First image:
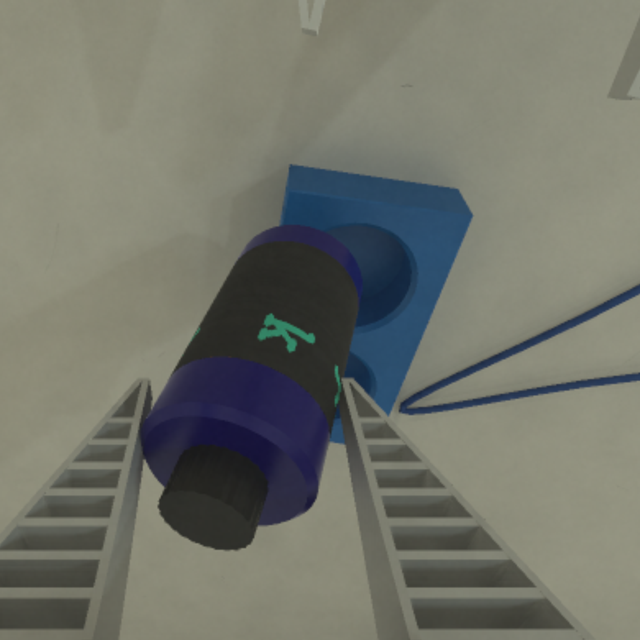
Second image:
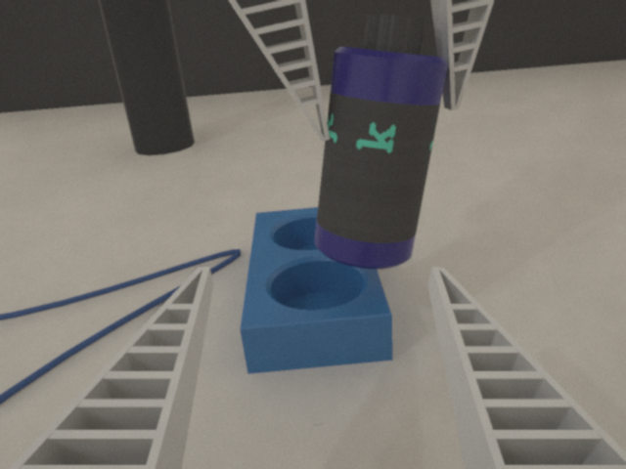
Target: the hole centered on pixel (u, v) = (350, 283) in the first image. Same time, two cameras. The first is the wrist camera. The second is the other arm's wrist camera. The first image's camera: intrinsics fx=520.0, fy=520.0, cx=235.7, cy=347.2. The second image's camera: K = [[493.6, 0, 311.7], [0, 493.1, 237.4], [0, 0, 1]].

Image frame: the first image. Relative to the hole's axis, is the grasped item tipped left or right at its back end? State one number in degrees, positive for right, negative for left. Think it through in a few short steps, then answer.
Leading end at (298, 279)
50 mm back along its center line: (259, 380)
If it were straight, that would be at (295, 377)
The difference has a component of 35.8 px left
At about 3.74 px/mm, that's 35.8 / 3.74 = 9.6 mm
Its back end leans asin(9.6 / 50) = 11° that way, so its leading end points right
Final answer: -11
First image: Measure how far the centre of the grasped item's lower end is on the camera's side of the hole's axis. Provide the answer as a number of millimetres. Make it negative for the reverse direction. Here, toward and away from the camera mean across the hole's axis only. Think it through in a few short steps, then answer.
The first image: leading end at (298, 279), hole at (350, 283)
The second image: leading end at (362, 249), hole at (316, 280)
Let g be the gap along the axis, d the offset away from the first image's camera, and s the offset to the right in the first image
s ≈ -18.1 mm
In the first image it looks -3.3 mm out along the axis: 0.52 g + 0.85 d + 0.07 s = -3.3
In the second image it looks 11.5 mm out along the axis: 0.85 g + 0.5 d - 0.13 s = 11.5
Solving: g = 19.0 mm, d = -14.0 mm
Final answer: +14.0
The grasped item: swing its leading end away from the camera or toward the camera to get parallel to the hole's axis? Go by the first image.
away
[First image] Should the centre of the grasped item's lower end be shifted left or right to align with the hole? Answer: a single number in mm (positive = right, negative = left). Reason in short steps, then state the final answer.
Leading end at (298, 279), hole at (350, 283)
Gap along the axis ≈ 18.9 mm
Pushed straight in, it lands at (299, 253)
Its miss has a component of 49.4 px left
Scale that way ≈ 2.73 px/mm
Offset = 49.4 / 2.73 = 18.1 mm
Final answer: +18.1
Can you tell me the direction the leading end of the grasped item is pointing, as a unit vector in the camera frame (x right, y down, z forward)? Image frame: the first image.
[0.30, -0.63, 0.71]
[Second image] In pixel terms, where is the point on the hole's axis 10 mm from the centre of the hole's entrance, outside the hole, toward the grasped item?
(315, 261)
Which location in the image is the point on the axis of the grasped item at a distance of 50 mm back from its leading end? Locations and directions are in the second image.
(378, 136)
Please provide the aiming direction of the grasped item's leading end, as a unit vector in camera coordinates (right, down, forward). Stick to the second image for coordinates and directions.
[-0.10, 0.92, 0.37]
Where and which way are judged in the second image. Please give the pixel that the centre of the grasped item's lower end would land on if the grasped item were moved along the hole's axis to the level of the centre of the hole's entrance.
(363, 286)
